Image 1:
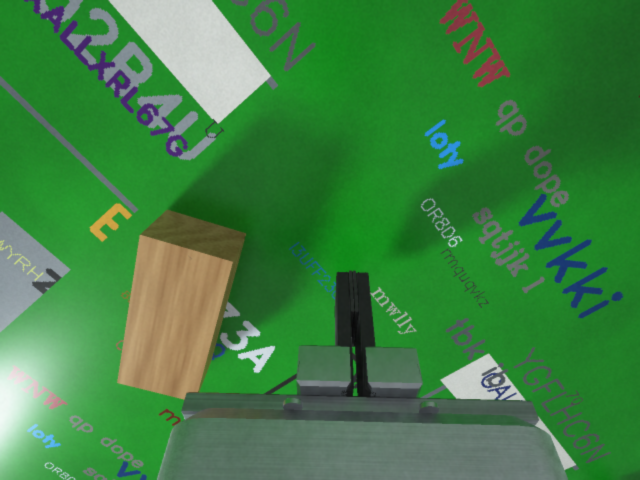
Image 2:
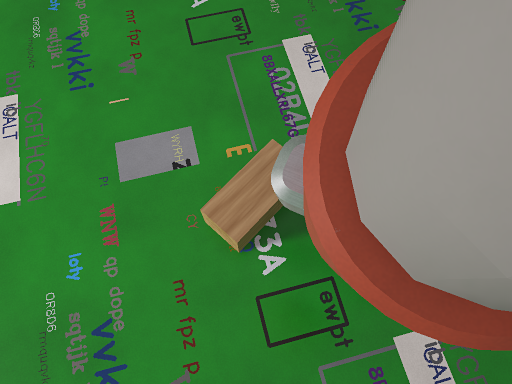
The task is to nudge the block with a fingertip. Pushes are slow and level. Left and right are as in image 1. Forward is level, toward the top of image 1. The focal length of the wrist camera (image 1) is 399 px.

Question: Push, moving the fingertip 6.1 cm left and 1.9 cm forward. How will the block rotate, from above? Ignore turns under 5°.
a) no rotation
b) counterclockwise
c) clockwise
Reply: b

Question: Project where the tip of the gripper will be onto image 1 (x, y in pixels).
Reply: [175, 241]

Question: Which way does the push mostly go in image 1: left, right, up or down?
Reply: left

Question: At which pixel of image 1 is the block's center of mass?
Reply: [181, 308]

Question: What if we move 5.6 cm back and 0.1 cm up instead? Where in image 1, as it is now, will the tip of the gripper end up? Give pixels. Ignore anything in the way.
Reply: [346, 404]
